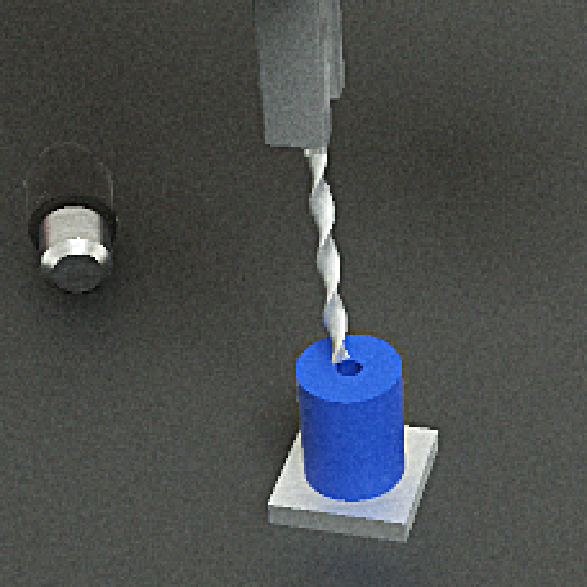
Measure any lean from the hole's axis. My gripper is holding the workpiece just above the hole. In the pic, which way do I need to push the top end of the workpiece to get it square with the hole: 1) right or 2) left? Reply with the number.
1
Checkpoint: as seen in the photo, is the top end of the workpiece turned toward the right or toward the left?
left
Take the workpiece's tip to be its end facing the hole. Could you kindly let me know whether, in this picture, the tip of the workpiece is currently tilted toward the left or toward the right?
The tip is tilted toward the right.
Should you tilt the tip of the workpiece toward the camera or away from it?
away
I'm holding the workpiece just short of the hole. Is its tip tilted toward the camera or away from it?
Toward the camera.
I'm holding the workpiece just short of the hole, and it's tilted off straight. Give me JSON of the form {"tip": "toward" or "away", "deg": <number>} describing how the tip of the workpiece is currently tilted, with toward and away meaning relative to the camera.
{"tip": "toward", "deg": 17}
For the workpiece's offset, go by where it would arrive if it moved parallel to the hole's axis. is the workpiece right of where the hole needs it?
no
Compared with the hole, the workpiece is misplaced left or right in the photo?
Left
